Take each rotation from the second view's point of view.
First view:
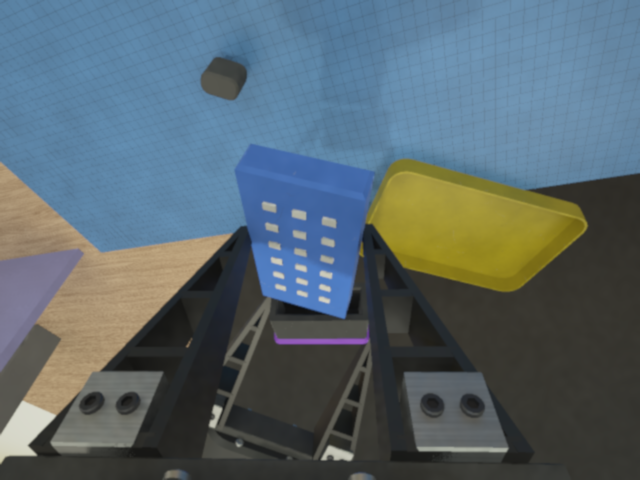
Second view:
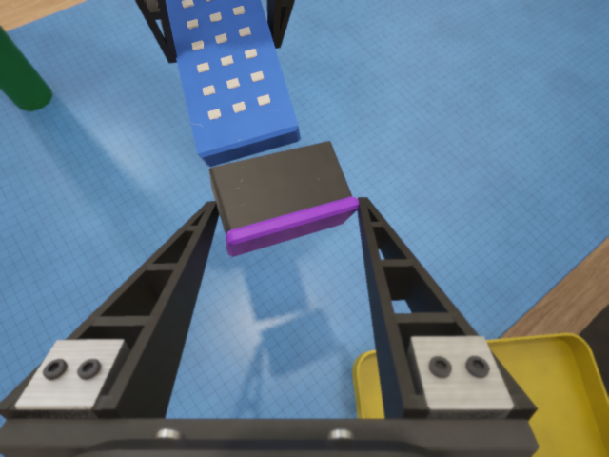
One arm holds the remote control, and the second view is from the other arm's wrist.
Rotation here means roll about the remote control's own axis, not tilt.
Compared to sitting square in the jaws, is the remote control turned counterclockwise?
yes
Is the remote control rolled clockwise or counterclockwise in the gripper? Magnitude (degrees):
16° counterclockwise
